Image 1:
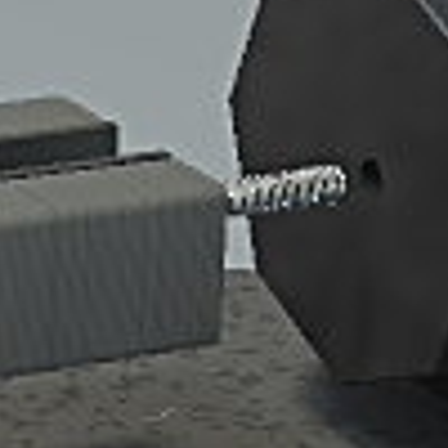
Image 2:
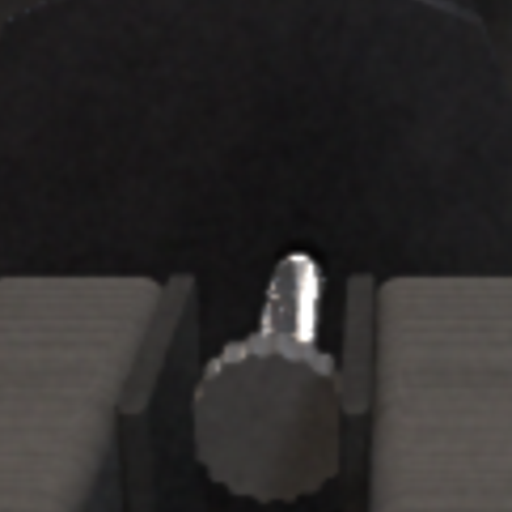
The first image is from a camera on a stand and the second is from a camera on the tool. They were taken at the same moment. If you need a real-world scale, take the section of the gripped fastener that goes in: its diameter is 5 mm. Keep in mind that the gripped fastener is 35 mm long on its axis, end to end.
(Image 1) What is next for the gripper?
It's lined up and straight, so push it straight in.
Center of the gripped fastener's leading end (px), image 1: x=336, y=183
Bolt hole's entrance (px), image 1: x=370, y=179
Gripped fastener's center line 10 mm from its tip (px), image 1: x=270, y=193
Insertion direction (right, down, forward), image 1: [0.89, -0.13, 0.44]
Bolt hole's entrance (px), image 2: x=300, y=264
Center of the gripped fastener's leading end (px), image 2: x=298, y=281
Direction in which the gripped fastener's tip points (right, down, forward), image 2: [0.01, -0.42, 0.91]
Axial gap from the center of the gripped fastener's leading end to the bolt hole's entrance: 5.3 mm
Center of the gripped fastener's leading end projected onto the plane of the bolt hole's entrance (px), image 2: x=301, y=264
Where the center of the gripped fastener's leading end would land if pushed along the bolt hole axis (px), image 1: x=371, y=178
